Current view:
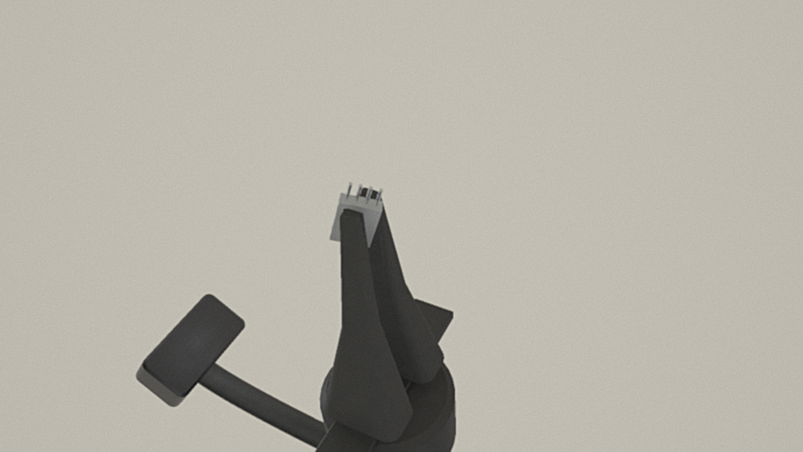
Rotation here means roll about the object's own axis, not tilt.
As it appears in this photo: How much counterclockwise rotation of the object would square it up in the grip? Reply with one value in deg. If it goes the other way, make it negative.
-25
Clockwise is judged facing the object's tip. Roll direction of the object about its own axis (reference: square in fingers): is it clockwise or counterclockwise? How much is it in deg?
Counterclockwise, 25°
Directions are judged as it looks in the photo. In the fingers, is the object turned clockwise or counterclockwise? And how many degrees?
Counterclockwise, 25°
